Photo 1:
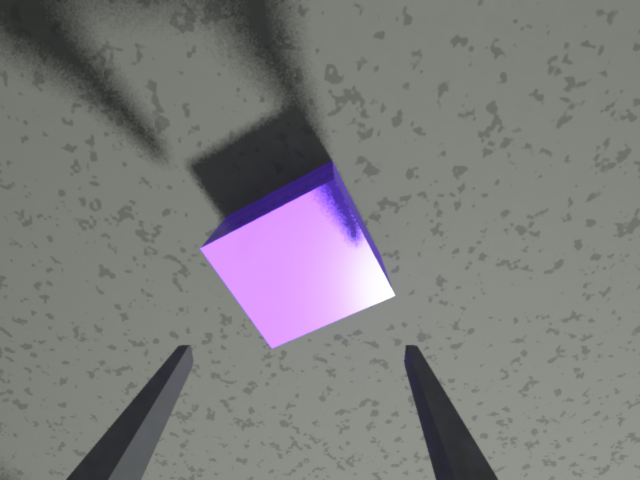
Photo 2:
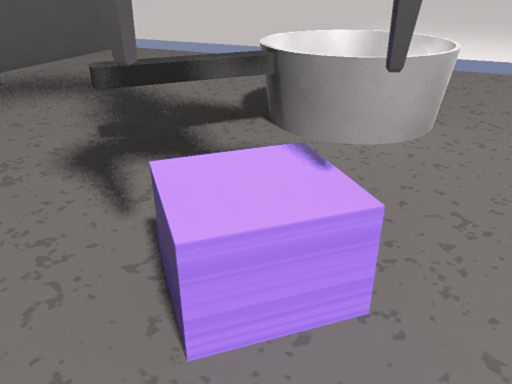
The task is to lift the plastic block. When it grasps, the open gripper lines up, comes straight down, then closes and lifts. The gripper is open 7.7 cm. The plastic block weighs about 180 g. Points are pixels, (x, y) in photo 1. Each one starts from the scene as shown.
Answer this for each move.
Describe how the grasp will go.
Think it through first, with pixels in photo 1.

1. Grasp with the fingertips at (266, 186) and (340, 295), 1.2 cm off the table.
Way in: clear.
The fingers overlap it by 3.4 cm from their tips.
Width at the pads: 6.3 cm
Once gripped, the pads press on it head-on.
Weight: about 180 g
Center of mass: (302, 252), 0.1 cm horizontally from the middle of where it's gripped
The pads can hold that.
Answer: It's held firmly, and lifts cleanly.

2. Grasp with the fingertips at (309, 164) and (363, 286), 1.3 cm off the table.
Way in: clear.
The fingers overlap it by 3.3 cm from their tips.
Width at the pads: 6.3 cm
Once gripped, the pads press on it head-on.
Weight: about 180 g
Center of mass: (302, 252), 2.1 cm horizontally from the middle of where it's gripped
The pads can hold that.
Answer: It's held firmly, and lifts cleanly.

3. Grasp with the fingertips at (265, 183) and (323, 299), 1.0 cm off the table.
Way in: clear.
The fingers overlap it by 3.6 cm from their tips.
Width at the pads: 6.3 cm
Once gripped, the pads press on it head-on.
Weight: about 180 g
Center of mass: (302, 252), 0.5 cm horizontally from the middle of where it's gripped
The pads can hold that.
Answer: It's held firmly, and lifts cleanly.

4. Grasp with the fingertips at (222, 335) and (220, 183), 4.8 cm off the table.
Way in: clear.
Between the pads: nothing. They close 0.3 cm short of it.
Answer: The fingers miss it, and close on air.

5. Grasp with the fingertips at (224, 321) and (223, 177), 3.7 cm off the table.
Way in: clear.
The fingers overlap it by 0.9 cm from their tips.
They meet a corner or a slope.
That's too steep for friction to hold.
Answer: It slips out as the fingers close.
